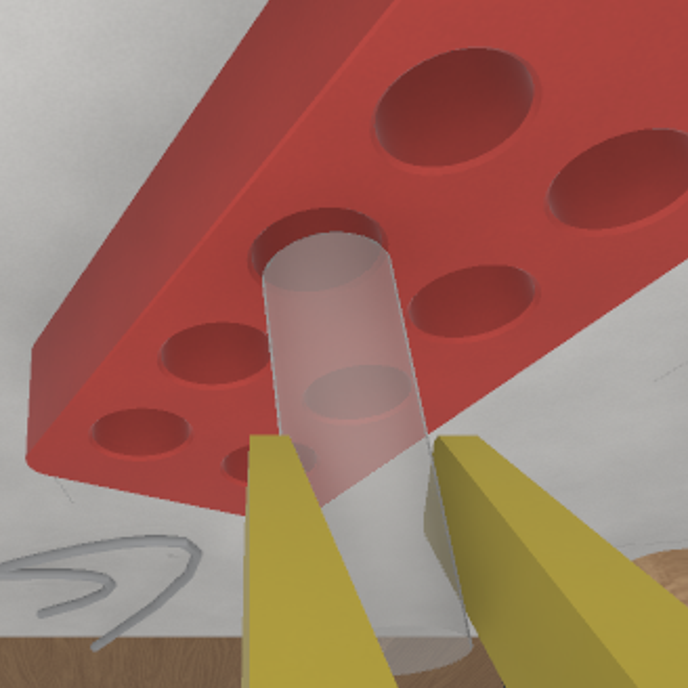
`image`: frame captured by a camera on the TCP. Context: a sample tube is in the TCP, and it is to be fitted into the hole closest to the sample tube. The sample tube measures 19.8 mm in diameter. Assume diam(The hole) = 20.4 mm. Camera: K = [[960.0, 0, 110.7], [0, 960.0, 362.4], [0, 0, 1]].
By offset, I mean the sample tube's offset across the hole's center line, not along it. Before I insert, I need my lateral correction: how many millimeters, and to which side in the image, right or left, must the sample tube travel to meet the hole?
1 mm, left
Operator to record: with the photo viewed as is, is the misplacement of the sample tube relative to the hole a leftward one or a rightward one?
Rightward
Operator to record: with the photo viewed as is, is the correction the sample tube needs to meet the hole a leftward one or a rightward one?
Leftward
